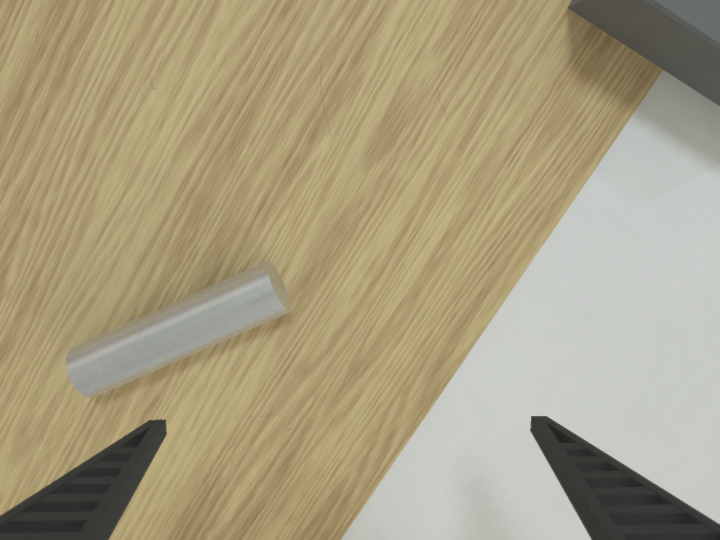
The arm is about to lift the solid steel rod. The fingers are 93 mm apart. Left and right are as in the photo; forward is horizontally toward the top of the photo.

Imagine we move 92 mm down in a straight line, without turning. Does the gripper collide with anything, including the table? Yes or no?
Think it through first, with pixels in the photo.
Path of the gripper's tip: [349, 425] to [348, 315]
Height above the table: 98 mm to 6 mm
After 77 mm, a finger hits the solid steel rod at [213, 323].
Answer: Yes
